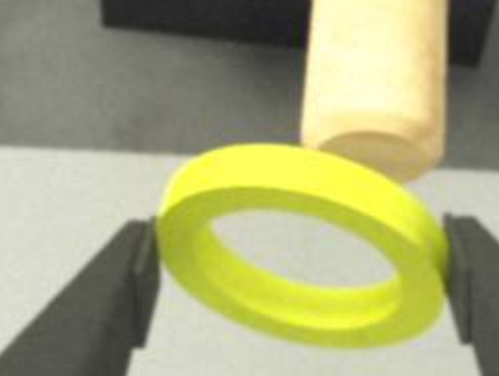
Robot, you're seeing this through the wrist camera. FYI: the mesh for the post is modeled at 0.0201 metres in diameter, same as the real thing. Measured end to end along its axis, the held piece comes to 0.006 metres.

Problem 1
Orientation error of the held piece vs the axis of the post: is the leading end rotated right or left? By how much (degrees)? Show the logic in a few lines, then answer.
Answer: Leading end at (306, 232)
10 mm back along its center line: (289, 302)
If it were straight, that would be at (299, 306)
The difference has a component of 10.6 px left
At about 7.94 px/mm, that's 10.6 / 7.94 = 1.3 mm
Its rear end leans asin(1.3 / 10) = 7° that way, so its leading end points right
Answer: Right, 7°
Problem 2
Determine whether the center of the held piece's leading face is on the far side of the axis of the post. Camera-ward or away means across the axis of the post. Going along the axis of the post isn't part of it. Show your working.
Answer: Leading end at (306, 232), post at (371, 160)
Gap along the axis ≈ 14.1 mm
Pushed straight on, it lands at (314, 135)
Its miss has a component of 19.6 px to the near side
Scale that way ≈ 3.62 px/mm
Offset = 19.6 / 3.62 = 5.4 mm
Answer: No
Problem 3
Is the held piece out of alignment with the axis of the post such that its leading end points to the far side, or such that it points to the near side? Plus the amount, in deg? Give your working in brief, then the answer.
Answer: Leading end at (306, 232)
10 mm back along its center line: (289, 302)
If it were straight, that would be at (299, 306)
The difference has a component of 2.6 px to the near side
At about 3.35 px/mm, that's 2.6 / 3.35 = 0.8 mm
Its rear end leans asin(0.8 / 10) = 5° that way, so its leading end points to the far side
Answer: Far side, 5°
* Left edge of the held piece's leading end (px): (167, 202)
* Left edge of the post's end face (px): (314, 155)
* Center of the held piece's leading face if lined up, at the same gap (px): (366, 255)
